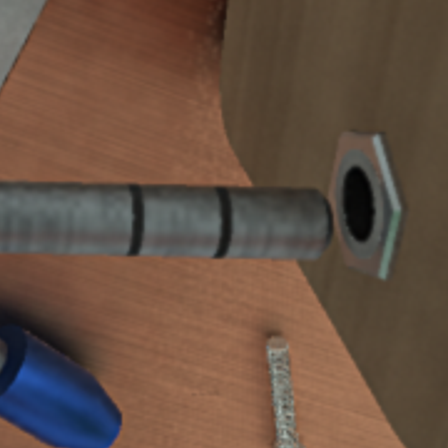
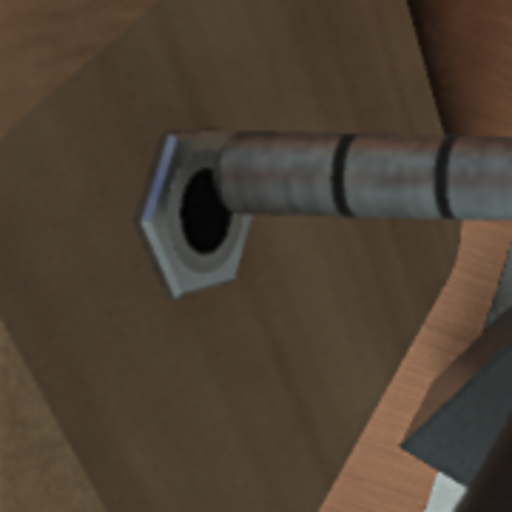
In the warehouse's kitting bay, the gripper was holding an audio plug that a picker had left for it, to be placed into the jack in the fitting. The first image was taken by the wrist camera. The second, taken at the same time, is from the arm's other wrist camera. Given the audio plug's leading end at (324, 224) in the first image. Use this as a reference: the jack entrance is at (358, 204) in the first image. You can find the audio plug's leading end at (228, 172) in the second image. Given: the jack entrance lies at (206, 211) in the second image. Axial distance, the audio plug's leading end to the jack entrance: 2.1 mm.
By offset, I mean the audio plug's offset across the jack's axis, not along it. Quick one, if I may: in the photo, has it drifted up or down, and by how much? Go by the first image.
Down, 2 mm
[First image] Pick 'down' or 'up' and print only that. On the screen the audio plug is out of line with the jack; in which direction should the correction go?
up
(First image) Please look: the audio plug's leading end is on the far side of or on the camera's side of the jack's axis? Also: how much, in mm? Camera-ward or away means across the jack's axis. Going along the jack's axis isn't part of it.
Far side, 3 mm
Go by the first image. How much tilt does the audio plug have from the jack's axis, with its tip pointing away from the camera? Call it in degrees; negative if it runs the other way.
-0.5
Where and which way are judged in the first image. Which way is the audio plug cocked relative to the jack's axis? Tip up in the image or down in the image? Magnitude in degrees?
Down, 5.4°
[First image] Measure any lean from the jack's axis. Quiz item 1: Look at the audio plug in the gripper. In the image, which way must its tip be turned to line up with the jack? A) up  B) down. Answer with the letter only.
A
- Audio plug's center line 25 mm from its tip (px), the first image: (38, 217)
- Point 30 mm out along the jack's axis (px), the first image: (8, 229)
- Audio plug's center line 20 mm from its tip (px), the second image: (494, 178)
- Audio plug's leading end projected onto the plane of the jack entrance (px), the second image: (202, 172)
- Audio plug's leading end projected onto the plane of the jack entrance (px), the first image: (347, 222)
